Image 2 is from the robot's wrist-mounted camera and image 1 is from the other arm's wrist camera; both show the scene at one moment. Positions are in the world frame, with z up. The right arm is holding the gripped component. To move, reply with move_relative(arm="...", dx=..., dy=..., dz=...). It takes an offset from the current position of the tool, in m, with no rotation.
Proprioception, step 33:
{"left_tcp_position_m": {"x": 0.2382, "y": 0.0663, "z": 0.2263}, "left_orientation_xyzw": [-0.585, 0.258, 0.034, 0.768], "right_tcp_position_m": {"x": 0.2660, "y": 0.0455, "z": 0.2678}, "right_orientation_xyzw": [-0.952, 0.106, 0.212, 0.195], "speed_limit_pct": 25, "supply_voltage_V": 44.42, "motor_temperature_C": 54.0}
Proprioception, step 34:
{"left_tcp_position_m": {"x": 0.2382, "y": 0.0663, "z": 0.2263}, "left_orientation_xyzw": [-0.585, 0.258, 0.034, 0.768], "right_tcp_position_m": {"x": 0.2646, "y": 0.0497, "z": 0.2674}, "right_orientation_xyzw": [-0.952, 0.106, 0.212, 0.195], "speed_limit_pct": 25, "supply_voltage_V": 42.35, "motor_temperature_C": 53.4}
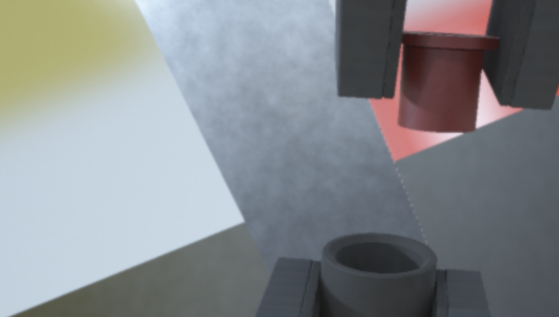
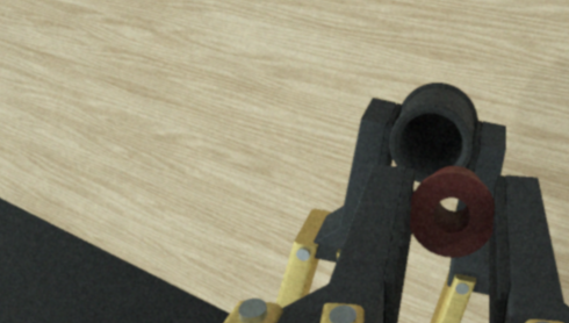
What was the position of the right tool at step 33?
{"x": 0.2660, "y": 0.0455, "z": 0.2678}

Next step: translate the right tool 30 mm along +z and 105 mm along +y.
move_relative(arm="right", dx=0.0000, dy=0.1050, dz=0.0300)
